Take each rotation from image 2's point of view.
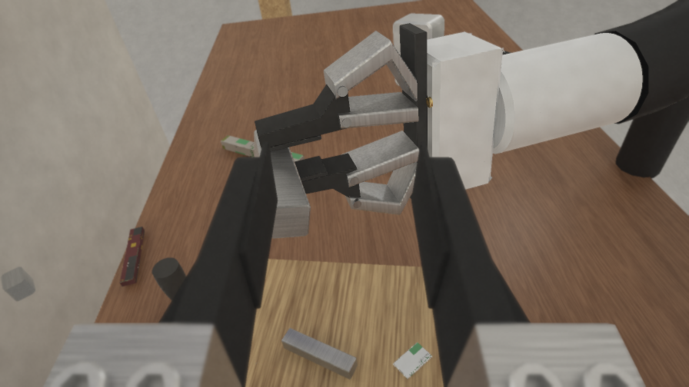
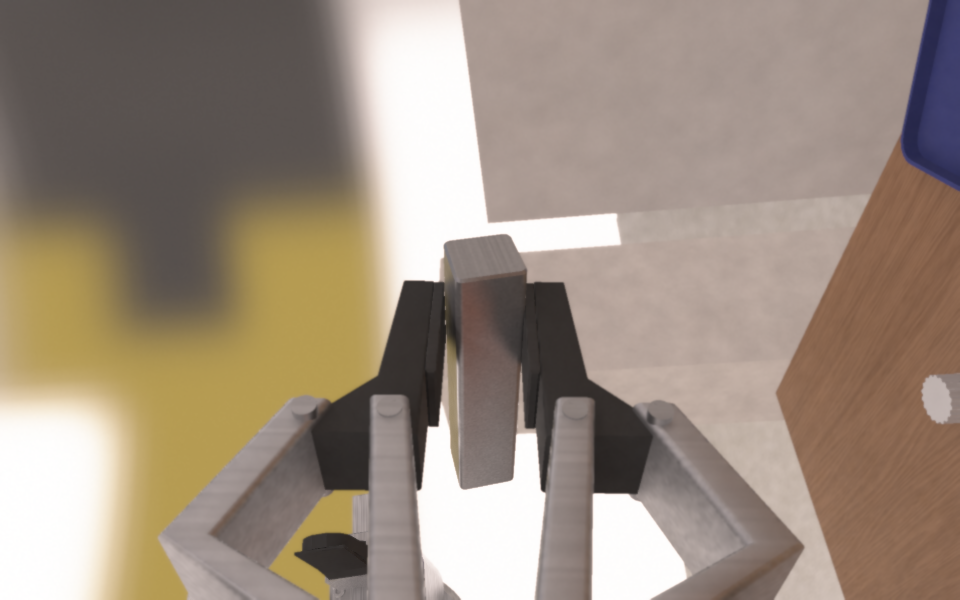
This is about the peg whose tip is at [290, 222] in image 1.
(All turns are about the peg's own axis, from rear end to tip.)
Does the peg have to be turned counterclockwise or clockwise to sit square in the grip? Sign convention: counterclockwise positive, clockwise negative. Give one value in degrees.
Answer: -14

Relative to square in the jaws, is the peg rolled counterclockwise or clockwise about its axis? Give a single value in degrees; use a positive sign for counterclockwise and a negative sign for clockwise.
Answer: 14
